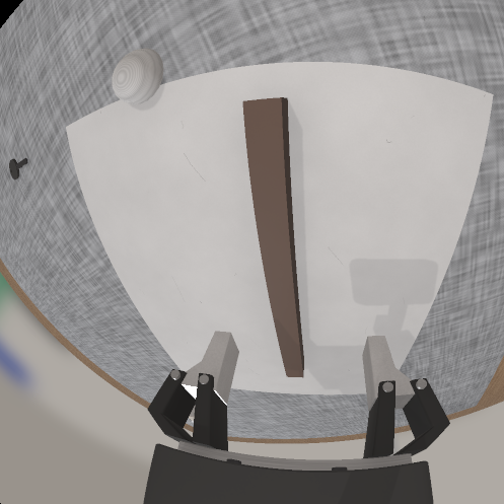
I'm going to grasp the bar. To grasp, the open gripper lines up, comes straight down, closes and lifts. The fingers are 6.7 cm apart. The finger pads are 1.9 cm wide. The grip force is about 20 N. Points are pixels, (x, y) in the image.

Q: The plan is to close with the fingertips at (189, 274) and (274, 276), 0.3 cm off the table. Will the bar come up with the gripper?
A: No
